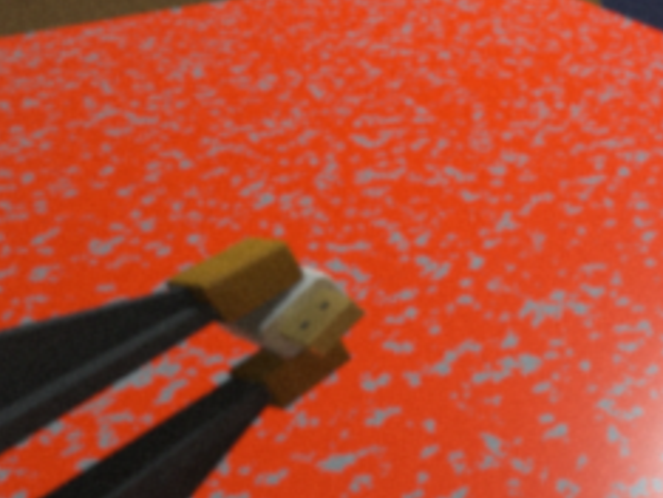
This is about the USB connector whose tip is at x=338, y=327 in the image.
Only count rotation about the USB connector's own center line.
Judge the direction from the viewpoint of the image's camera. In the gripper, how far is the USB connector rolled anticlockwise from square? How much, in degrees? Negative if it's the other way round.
17

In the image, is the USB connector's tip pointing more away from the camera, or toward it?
toward

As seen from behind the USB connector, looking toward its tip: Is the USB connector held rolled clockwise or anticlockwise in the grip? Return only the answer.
clockwise

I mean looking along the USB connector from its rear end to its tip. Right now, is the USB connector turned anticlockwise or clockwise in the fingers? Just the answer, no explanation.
clockwise
